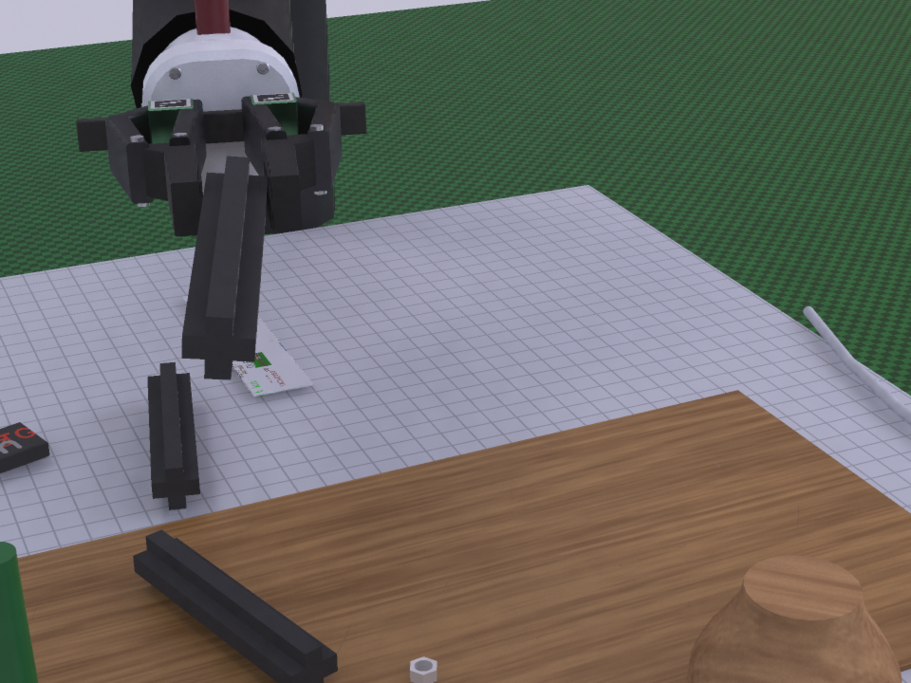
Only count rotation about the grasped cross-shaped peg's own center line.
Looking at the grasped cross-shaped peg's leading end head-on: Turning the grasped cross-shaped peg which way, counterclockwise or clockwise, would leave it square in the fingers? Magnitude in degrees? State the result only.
Counterclockwise, 5°

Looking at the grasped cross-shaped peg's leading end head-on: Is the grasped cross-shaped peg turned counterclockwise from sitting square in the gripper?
No
